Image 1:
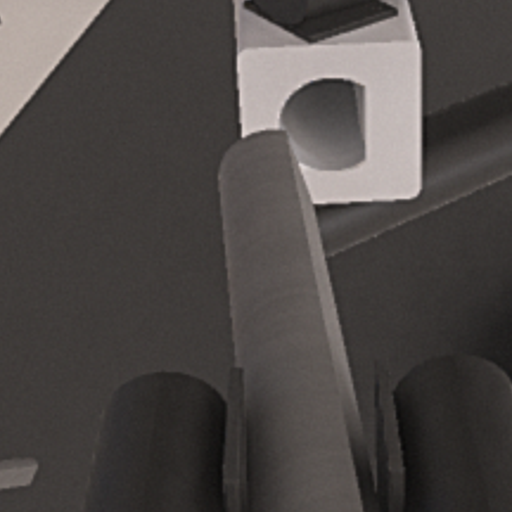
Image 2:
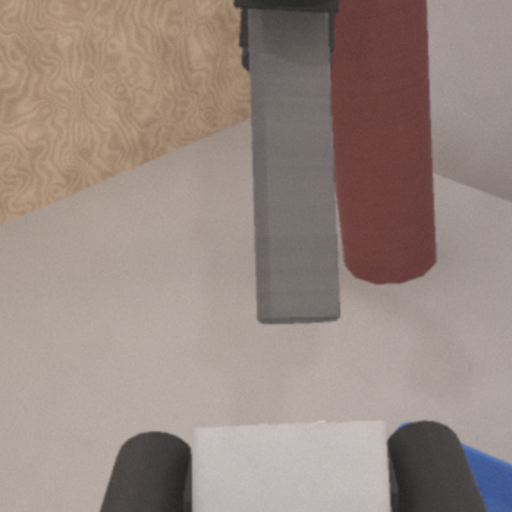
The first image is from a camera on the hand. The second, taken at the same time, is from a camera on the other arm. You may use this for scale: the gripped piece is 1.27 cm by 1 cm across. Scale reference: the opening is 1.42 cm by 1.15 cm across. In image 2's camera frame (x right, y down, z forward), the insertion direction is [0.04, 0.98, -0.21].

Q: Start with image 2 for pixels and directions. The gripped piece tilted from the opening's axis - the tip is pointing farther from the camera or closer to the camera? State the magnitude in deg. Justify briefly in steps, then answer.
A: If it were straight, the gripped piece would be seen about 97° from end-on
It's seen about 93° from end-on
Its back end leans 97 - 93 = 4° closer to the camera, so its tip points farther from the camera
Final answer: farther, 4°
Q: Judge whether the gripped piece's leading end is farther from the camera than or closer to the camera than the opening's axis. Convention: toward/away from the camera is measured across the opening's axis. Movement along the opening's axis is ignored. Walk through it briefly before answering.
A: Image 2: tip at [298, 322], opening at [288, 424]
Image 1: tip at [270, 172], opening at [331, 126]
Let g be the gap along the axis, d the offset away from image 2's camera, and s the offset to the right in image 2
s ≈ 2.0 mm
In image 2 it looks 15.0 mm out along the axis: 1.0 g = 15.0
In image 1 it looks -8.0 mm across the axis (right is positive): -1.0 d + 0.07 s = -8.0
Solving: g = 15.0 mm, d = 8.1 mm
Final answer: farther
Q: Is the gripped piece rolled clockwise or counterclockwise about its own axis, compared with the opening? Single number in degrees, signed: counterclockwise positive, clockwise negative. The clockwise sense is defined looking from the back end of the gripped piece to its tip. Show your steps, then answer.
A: Across its tip, its midline runs from [262, 322] to [334, 321]
Matched to the opening, that would run from [260, 323] to [336, 320]
So it's rolled about 16° counterclockwise
Final answer: +16
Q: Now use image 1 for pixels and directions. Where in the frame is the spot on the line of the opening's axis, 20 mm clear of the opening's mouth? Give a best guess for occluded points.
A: [339, 205]
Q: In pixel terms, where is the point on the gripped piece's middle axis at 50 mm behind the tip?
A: [319, 462]
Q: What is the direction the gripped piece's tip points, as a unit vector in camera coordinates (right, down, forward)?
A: [-0.16, -0.44, 0.89]
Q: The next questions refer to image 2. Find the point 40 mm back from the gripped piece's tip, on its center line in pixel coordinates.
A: [289, 68]
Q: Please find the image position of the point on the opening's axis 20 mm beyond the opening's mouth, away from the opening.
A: [283, 280]
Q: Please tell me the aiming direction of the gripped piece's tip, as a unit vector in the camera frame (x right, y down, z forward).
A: [0.04, 0.99, -0.13]
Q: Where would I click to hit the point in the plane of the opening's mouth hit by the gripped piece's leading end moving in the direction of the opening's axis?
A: [302, 423]
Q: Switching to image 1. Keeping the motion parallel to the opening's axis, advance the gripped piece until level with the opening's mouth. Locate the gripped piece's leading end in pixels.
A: [270, 115]
